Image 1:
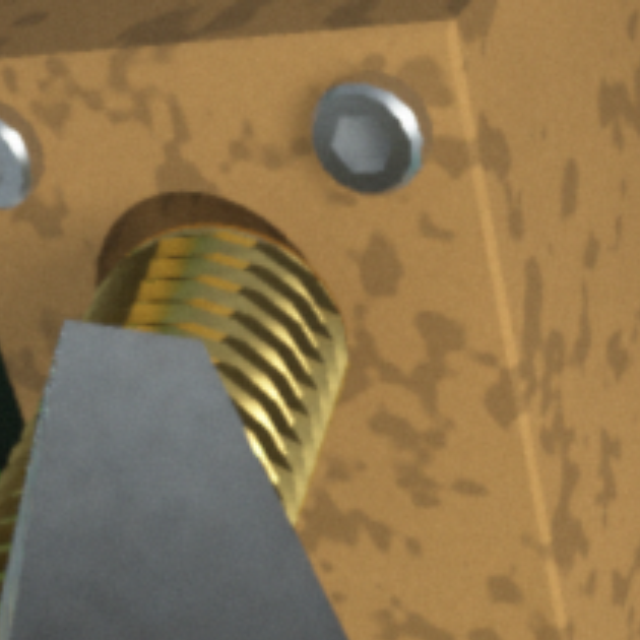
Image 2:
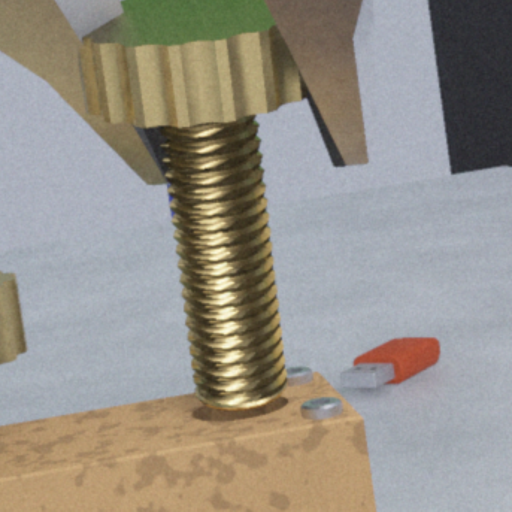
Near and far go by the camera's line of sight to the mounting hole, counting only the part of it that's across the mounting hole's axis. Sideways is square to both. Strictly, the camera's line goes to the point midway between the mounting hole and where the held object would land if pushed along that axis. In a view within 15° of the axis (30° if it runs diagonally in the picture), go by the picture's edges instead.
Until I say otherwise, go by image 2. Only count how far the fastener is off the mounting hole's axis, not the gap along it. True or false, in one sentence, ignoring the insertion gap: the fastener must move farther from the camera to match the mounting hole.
True, it must move farther from the camera.
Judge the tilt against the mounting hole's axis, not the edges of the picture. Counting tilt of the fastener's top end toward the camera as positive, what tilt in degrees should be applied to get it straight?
-14.6°
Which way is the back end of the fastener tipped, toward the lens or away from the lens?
Toward the lens
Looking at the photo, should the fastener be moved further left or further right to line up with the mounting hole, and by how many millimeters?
Further left, 0.7 mm
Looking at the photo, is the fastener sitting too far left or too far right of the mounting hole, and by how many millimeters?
Too far right, 0.7 mm
